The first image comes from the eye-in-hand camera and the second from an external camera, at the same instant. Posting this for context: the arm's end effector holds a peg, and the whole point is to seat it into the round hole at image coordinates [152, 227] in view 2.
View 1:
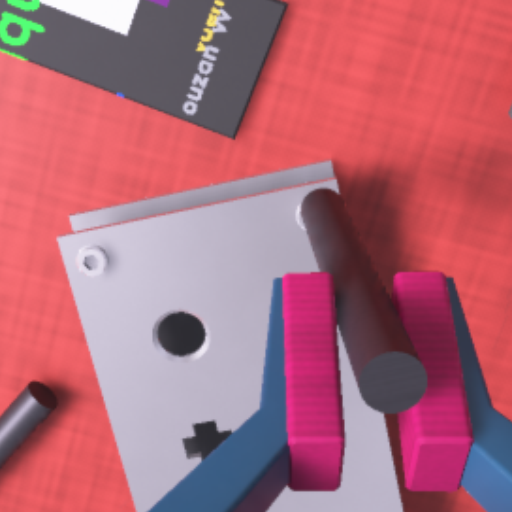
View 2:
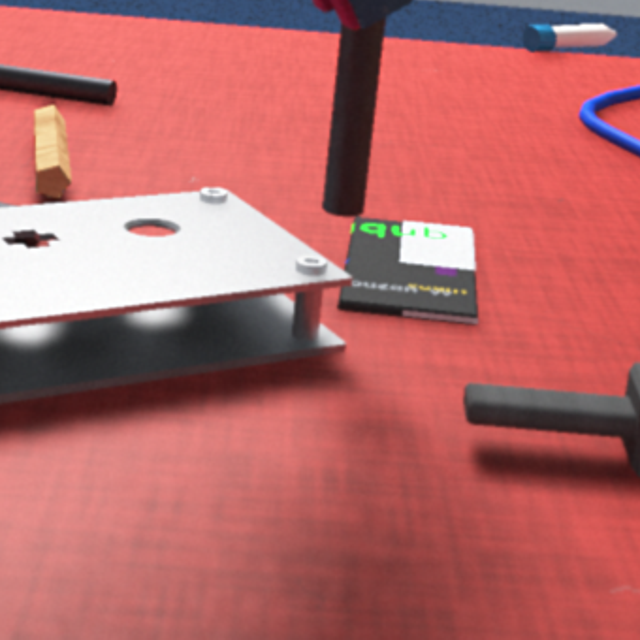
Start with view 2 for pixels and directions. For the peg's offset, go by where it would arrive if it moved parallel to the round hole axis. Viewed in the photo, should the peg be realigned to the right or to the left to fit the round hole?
Left
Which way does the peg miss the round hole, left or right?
right
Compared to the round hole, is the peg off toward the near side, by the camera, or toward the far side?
Toward the near side, 16.8 mm.
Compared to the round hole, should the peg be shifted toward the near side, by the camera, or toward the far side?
Toward the far side, 16.8 mm.
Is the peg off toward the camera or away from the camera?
toward the camera
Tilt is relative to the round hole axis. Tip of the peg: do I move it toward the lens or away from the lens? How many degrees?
Toward the lens, 3°
